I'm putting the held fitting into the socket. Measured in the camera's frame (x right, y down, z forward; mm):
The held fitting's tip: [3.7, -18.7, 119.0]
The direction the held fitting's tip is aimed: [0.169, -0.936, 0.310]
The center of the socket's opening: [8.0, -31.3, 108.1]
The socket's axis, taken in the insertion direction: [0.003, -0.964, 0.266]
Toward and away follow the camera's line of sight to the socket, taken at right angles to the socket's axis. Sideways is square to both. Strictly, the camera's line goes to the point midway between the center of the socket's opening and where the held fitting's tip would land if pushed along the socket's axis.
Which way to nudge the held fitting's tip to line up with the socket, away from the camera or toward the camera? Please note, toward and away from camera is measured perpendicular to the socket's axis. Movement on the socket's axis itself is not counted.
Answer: Toward
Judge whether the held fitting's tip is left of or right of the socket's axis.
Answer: Left
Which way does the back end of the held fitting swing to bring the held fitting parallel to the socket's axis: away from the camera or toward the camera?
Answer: Away
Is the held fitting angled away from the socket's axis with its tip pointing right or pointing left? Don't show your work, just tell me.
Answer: Right
